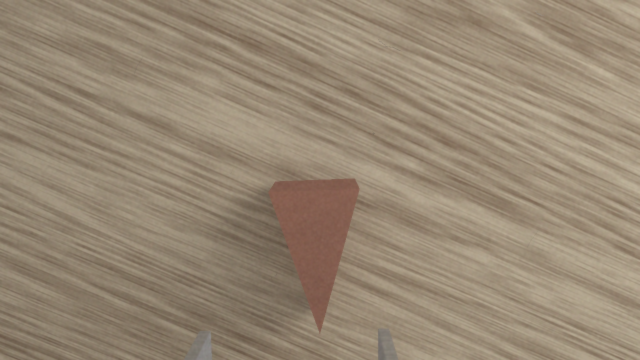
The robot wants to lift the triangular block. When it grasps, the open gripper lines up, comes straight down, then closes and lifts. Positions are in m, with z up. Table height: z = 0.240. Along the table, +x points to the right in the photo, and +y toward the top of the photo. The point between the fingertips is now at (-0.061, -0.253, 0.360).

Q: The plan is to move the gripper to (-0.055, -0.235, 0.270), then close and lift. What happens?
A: It's held firmly, and lifts cleanly.

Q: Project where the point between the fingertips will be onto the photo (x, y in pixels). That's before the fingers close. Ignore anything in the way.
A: (316, 233)

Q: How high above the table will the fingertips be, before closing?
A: 0.030 m

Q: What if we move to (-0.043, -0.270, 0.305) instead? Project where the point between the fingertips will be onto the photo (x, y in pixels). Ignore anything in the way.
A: (342, 329)
